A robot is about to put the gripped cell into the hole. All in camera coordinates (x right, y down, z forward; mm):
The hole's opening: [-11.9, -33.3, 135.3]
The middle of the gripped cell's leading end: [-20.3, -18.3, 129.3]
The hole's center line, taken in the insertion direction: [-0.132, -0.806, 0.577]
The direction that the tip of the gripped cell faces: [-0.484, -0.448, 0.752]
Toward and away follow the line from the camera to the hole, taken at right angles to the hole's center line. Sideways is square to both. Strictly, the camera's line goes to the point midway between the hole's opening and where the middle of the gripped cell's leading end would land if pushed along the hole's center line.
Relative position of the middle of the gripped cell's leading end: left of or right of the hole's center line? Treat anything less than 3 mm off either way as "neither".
Left
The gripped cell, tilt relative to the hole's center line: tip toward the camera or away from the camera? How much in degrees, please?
Away, 23°
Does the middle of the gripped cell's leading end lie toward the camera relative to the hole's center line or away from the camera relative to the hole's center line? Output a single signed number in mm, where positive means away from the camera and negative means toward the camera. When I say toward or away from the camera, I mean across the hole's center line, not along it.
+4.2
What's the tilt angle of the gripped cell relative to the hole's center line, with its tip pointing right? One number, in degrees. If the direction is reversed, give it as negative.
-21
